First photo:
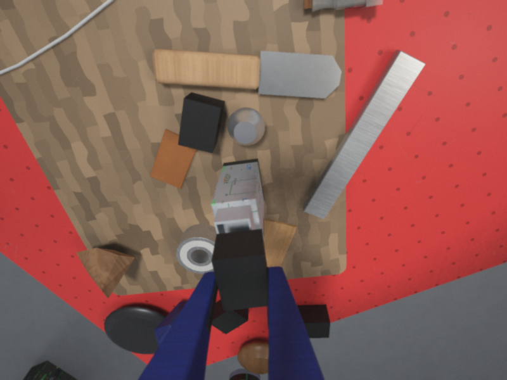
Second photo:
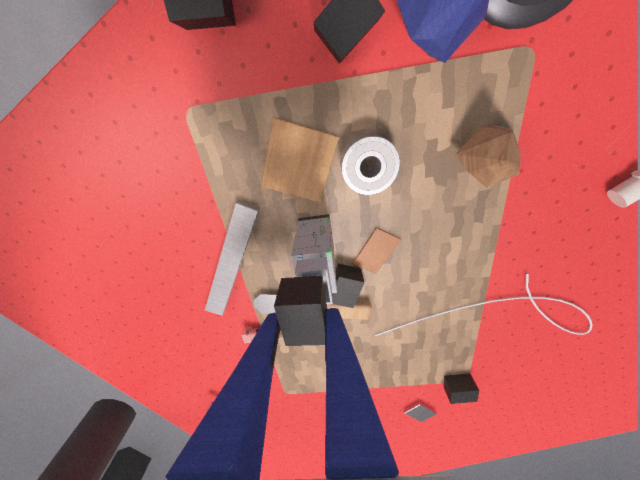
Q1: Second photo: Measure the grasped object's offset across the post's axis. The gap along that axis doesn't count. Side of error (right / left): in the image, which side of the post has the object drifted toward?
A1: Left
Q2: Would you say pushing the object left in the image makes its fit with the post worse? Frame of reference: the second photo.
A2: Yes
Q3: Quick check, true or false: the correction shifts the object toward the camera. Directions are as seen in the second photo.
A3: False
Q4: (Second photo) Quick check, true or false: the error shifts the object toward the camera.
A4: True
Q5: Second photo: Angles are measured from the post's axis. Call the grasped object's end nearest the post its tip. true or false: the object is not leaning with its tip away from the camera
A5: true
